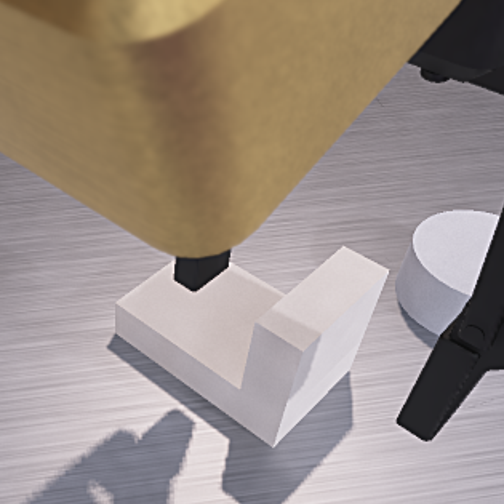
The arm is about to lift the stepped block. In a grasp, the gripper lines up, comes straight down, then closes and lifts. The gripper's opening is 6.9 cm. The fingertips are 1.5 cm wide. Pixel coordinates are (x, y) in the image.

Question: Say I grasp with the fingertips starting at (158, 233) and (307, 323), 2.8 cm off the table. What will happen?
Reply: A finger hits the stepped block on the way in.
